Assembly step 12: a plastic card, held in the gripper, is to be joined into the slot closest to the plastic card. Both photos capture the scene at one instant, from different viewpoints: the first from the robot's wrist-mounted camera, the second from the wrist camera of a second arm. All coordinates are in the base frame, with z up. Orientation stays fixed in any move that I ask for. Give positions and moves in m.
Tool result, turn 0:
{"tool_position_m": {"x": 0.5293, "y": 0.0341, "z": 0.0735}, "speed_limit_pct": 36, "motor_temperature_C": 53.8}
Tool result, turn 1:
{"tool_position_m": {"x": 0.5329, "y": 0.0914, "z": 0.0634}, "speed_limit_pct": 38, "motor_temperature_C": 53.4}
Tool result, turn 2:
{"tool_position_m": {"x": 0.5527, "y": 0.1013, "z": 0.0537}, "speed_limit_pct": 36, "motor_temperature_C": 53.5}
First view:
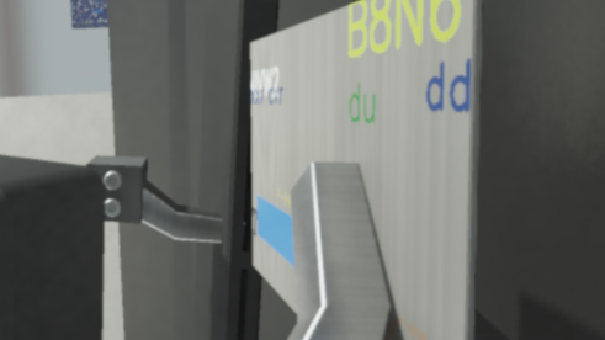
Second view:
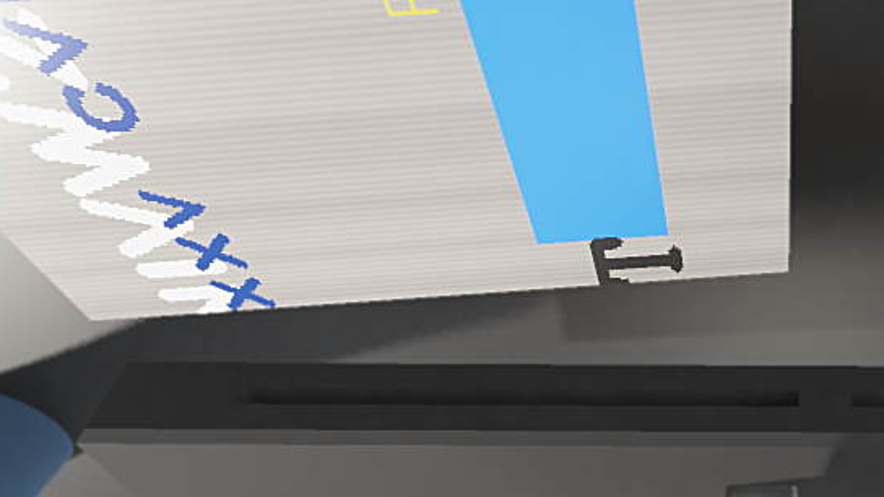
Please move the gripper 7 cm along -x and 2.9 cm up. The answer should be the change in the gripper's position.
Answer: {"x": -0.0700, "y": 0.0000, "z": 0.0290}

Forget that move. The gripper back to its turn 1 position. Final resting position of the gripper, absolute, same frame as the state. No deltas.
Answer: {"x": 0.5329, "y": 0.0914, "z": 0.0634}

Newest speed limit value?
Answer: 36%
